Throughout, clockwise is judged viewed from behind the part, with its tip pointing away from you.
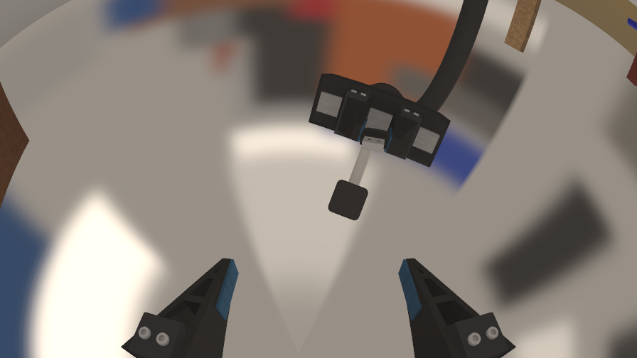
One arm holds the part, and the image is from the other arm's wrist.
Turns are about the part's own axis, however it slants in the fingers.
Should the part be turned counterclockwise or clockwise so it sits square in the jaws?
counterclockwise
